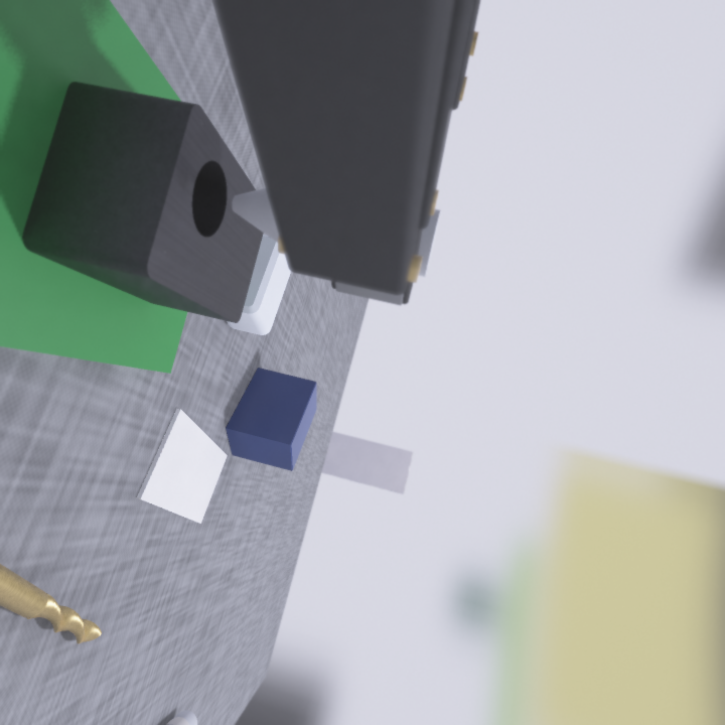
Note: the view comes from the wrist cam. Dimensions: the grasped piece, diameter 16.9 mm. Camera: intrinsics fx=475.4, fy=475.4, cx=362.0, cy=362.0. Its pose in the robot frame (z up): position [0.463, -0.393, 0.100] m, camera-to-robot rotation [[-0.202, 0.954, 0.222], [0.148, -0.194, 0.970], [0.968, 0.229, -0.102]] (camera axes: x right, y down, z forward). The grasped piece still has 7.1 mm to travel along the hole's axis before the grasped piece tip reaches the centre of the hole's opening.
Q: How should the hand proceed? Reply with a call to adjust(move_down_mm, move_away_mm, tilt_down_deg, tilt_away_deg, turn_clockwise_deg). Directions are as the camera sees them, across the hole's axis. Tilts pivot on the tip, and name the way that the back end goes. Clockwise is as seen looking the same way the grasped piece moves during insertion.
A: adjust(0.4, 0.3, 0, 0, 0)
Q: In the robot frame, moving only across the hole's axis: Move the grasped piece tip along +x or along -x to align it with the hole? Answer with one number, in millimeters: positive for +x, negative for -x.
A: 0
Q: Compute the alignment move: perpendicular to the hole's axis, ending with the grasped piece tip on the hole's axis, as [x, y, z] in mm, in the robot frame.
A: [0.4, 0.3, 0.0]
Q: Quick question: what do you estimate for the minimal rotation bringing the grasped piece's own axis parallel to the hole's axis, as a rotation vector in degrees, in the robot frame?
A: [0, 0, 0]
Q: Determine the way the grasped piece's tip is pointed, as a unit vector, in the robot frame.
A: [0.00, 0.00, -1.00]
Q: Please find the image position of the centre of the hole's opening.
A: (210,199)
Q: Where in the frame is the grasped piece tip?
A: (235,203)
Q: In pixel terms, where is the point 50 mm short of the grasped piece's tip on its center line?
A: (419,241)
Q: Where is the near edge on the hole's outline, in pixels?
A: (192,196)
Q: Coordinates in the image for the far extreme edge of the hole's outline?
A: (226,203)
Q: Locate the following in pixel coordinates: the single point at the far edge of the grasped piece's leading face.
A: (238,204)
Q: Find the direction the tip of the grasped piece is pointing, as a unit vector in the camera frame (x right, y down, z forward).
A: [-0.97, -0.23, 0.10]
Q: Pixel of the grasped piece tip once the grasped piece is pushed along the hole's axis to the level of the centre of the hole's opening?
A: (210,198)
